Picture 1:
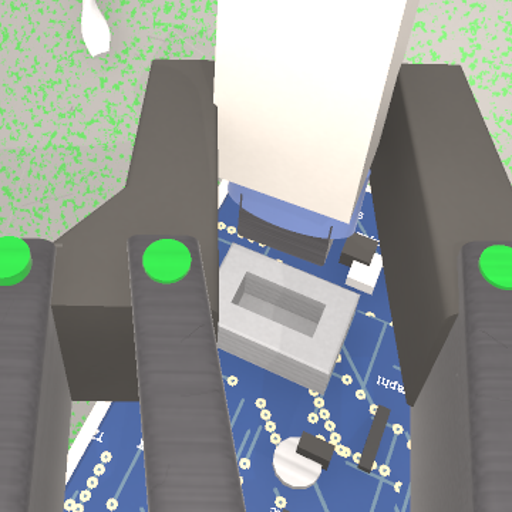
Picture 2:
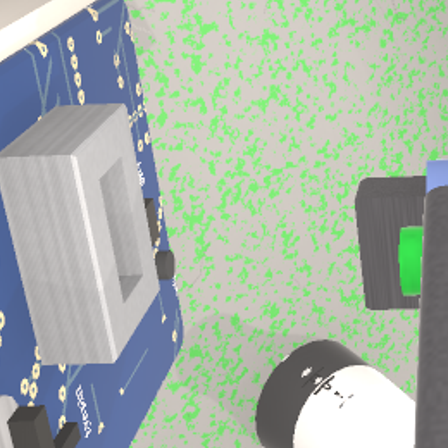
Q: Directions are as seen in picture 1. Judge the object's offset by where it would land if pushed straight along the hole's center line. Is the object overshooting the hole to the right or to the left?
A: left

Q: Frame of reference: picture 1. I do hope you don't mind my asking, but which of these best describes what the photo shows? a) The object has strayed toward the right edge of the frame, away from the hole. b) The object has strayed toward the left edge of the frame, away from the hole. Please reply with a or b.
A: b

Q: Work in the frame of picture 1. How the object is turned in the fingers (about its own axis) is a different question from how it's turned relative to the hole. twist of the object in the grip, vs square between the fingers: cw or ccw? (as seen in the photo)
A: cw

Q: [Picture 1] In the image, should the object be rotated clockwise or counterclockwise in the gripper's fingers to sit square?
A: counterclockwise

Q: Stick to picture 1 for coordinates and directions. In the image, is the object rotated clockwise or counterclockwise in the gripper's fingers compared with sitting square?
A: clockwise

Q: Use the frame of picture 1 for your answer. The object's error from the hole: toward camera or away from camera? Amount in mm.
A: Toward camera, 5 mm.

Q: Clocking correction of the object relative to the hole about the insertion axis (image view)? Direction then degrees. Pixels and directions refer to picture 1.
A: CW 1.9 deg

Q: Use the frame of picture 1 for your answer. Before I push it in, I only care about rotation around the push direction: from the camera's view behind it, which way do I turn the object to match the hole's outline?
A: Clockwise
